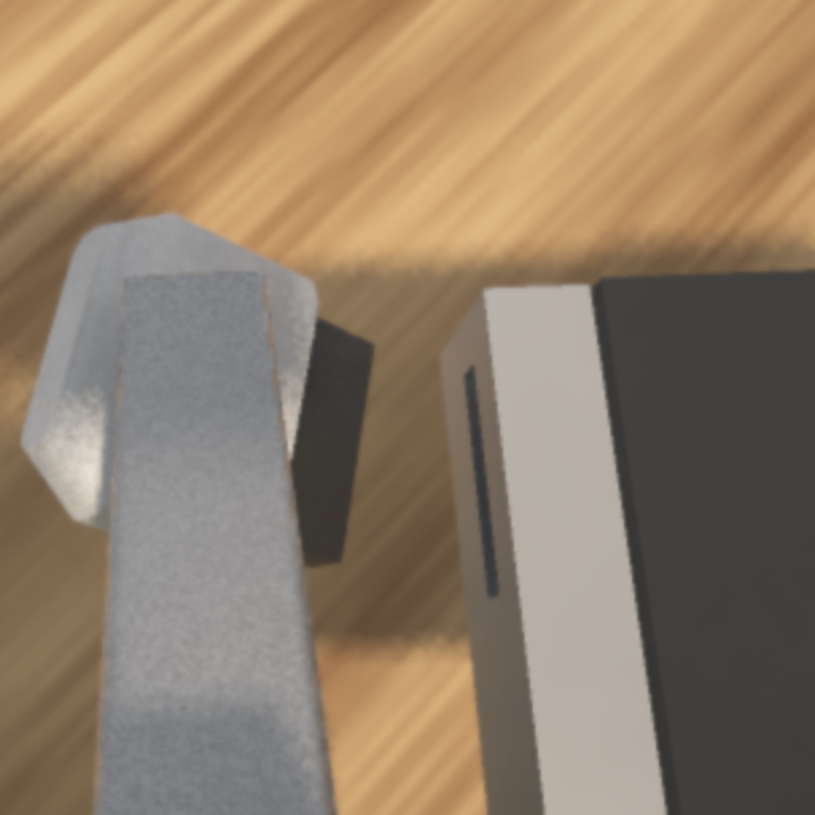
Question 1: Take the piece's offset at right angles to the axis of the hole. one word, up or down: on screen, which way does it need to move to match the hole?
down
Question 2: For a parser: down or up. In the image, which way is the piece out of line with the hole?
up
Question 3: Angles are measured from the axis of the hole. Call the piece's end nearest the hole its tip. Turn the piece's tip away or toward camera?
toward
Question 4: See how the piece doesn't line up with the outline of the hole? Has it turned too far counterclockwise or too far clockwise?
counterclockwise
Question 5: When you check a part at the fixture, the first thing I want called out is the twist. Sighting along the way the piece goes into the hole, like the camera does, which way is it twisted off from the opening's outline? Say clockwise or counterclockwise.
counterclockwise
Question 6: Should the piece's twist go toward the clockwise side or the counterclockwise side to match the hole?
clockwise
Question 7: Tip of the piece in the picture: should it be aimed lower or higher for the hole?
higher
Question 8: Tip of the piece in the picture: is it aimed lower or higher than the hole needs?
lower
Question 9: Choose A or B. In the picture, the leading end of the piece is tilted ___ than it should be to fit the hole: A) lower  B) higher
A
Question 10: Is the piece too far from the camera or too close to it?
Too close to the camera, by 2.8 mm.
